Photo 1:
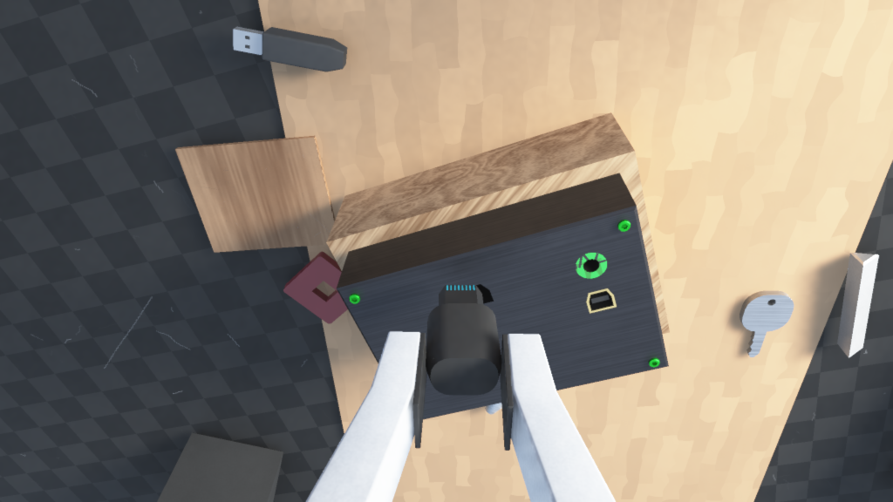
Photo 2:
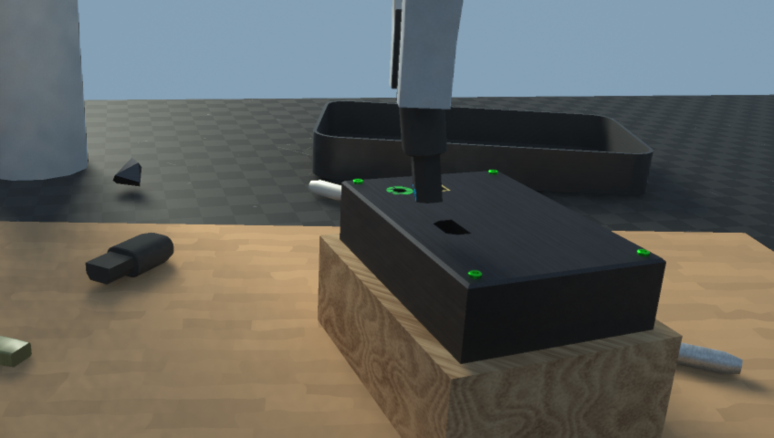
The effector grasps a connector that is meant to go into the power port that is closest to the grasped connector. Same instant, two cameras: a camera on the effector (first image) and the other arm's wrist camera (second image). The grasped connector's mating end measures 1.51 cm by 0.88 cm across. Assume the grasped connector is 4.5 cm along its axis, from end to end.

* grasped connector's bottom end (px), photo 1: (460,295)
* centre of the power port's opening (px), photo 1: (470,297)
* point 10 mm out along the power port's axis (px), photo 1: (470,313)
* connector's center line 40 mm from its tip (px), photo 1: (463,365)
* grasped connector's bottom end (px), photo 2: (427,197)
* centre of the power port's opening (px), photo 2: (450,227)
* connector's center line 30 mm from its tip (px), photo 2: (422,113)
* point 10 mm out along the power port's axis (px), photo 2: (452,201)
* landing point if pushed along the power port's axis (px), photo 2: (424,230)
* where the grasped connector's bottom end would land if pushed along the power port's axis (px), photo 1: (460,275)

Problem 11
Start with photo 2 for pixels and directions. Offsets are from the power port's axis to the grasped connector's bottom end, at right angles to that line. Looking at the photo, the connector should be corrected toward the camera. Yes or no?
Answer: No

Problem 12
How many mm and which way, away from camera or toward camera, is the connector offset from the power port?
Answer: 5.3 mm toward the camera.

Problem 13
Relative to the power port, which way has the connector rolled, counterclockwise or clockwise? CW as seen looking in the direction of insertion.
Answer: clockwise

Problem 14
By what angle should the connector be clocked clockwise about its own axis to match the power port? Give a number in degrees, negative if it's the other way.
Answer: -19.2

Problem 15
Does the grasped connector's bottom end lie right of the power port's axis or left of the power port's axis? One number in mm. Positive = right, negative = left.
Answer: -9.1

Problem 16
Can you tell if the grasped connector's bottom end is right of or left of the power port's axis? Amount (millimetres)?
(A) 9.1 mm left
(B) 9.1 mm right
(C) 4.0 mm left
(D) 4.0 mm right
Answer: A

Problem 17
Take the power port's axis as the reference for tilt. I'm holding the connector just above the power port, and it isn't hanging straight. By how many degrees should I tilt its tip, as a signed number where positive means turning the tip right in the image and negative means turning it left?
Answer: -7.6°

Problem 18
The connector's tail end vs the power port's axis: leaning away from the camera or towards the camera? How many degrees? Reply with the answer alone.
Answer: away, 1.0°

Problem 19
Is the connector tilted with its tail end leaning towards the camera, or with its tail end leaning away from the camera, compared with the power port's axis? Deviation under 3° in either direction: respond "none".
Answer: none

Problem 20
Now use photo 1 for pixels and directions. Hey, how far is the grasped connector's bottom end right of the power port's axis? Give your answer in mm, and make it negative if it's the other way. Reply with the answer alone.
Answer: -3.7
